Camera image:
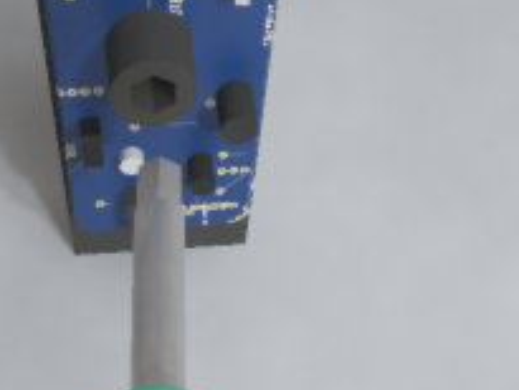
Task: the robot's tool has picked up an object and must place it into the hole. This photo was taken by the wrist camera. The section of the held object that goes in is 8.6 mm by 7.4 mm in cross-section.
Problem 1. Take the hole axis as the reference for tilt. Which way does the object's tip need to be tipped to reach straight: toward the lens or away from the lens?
Toward the lens, by 8°.

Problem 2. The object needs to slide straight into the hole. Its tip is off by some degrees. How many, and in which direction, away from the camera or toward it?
8 degrees, away from the camera.

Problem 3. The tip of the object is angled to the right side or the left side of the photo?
It is angled to the right side.

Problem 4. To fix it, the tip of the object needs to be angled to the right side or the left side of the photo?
It needs to be angled to the left side.

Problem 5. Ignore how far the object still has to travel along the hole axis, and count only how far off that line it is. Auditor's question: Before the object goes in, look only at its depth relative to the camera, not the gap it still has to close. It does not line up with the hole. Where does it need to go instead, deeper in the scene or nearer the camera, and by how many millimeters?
Nearer the camera, 5.1 mm

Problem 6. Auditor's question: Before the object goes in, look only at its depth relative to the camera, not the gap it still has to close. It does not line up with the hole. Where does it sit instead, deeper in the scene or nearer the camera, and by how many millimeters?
Deeper in the scene, 5.1 mm
